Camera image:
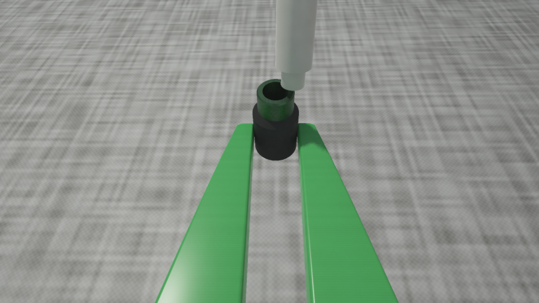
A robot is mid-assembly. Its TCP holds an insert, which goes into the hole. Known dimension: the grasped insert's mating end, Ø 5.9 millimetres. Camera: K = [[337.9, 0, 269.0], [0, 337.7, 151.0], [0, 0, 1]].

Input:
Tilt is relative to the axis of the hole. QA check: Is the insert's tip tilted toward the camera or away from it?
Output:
The tip is tilted 17° toward the camera.
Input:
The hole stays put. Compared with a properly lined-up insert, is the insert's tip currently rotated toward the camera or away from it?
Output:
The tip is rotated 17° toward the camera.
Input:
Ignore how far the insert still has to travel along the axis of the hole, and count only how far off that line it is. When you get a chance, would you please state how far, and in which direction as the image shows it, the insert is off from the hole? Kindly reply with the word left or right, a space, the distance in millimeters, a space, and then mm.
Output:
right 4.3 mm
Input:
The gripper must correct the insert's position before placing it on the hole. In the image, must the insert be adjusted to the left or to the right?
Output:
To the left
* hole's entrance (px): (275, 90)
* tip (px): (292, 85)
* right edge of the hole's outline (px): (288, 91)
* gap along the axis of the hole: 2.2 mm
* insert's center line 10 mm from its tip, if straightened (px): (294, 52)
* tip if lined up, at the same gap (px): (275, 84)
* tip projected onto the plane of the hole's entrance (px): (292, 92)
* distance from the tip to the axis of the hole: 4.3 mm
